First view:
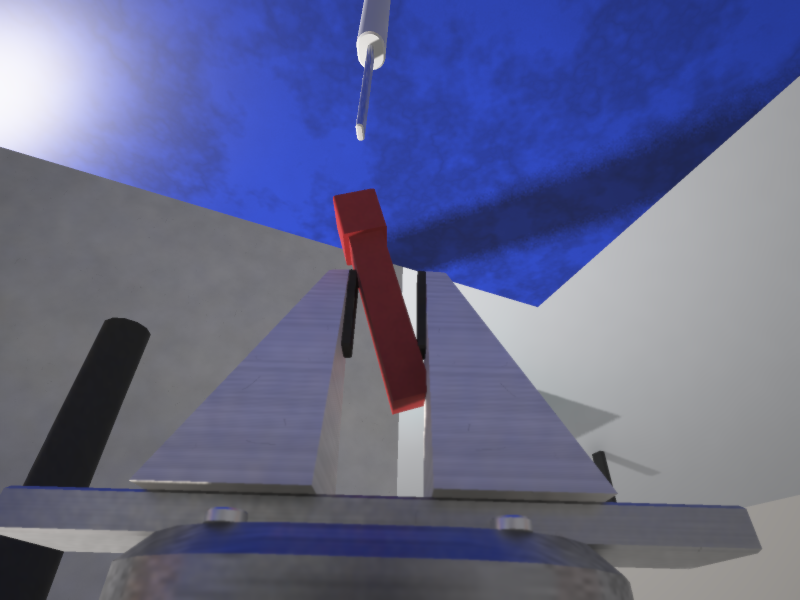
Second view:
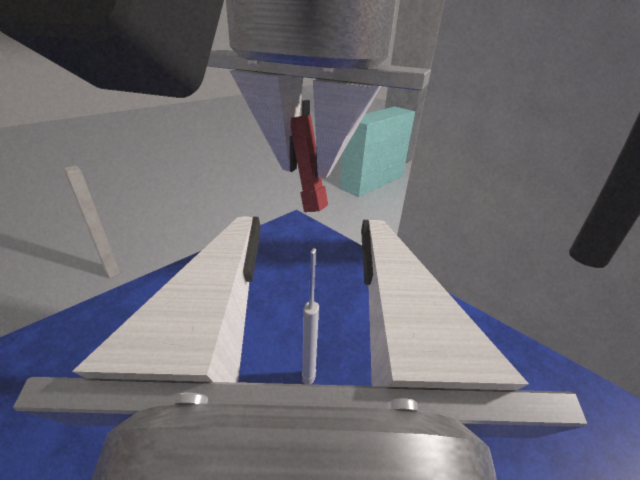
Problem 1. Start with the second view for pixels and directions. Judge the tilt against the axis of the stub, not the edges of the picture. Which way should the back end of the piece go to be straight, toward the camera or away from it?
Toward the camera, by 16°.
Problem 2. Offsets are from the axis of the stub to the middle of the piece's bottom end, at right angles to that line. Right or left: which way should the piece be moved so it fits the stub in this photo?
left
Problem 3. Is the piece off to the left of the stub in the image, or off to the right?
It's off to the right.
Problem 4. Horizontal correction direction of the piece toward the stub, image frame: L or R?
L
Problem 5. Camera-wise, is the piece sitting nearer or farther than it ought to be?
farther
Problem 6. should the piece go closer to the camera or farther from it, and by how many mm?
closer to the camera, 3.7 mm
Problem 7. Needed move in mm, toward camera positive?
3.7 mm
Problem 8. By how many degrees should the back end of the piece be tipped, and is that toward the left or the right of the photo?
12°, toward the right.
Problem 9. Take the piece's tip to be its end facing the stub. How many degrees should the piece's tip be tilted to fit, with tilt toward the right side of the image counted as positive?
-12°
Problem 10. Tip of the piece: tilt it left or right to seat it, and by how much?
Left by 12°
